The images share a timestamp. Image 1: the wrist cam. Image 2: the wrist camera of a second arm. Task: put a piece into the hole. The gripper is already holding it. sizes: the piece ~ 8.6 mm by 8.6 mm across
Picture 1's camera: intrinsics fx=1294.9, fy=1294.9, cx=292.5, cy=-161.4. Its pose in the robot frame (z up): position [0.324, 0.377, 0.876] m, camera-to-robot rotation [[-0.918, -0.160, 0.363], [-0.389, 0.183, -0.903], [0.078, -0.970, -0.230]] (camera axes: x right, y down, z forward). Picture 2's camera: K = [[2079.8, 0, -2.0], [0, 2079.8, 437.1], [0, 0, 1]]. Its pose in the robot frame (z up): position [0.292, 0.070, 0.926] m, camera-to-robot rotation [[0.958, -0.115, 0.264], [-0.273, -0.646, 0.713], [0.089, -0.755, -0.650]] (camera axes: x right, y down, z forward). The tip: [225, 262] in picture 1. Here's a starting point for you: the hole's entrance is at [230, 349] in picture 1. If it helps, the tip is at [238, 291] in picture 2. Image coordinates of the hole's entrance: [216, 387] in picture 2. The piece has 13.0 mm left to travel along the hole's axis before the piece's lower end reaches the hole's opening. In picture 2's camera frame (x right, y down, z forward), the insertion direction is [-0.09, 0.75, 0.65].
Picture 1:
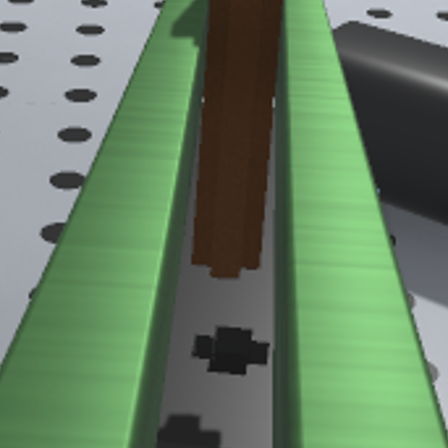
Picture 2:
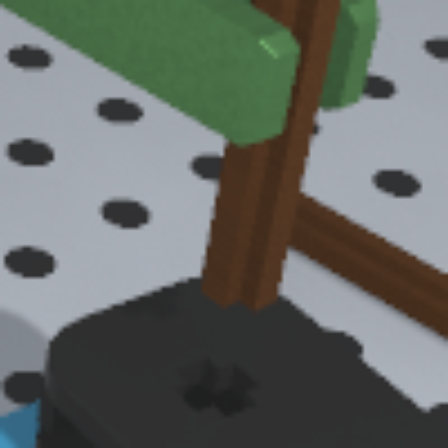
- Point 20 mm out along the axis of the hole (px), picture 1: [241, 209]
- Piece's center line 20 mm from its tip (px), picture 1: [237, 116]
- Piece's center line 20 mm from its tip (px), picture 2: [267, 143]
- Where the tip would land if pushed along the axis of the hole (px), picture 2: [220, 379]
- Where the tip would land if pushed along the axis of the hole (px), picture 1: [219, 352]
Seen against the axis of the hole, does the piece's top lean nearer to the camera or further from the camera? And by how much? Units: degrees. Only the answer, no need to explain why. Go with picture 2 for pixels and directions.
0.1° nearer
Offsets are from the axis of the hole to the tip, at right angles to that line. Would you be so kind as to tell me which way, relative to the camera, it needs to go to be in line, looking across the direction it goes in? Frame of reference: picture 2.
Toward the camera
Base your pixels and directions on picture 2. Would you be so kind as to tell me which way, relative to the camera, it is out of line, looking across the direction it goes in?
Away from the camera
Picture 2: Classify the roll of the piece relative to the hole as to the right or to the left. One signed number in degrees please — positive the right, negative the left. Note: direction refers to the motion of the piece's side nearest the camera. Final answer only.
+4.4
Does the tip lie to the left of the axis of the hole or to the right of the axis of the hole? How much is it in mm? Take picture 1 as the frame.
1.4 mm left
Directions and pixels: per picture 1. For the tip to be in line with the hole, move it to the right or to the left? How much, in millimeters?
1.4 mm right
